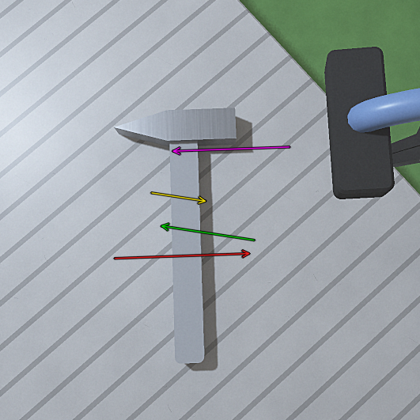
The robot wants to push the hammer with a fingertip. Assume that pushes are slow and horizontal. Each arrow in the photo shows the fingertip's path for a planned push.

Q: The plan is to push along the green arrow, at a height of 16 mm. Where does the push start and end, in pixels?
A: From (254, 240) to (161, 225)

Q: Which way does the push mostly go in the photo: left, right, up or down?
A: left

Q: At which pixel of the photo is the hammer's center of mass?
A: (187, 140)

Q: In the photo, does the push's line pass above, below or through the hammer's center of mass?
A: Below it

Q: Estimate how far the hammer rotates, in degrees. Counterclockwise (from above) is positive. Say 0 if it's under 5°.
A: -26
